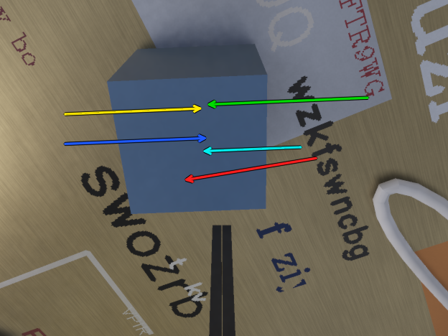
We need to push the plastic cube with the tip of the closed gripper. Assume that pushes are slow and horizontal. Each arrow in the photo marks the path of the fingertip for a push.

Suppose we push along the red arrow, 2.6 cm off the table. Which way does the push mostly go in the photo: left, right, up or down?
left

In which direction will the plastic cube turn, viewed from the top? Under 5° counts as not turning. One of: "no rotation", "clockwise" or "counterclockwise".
clockwise
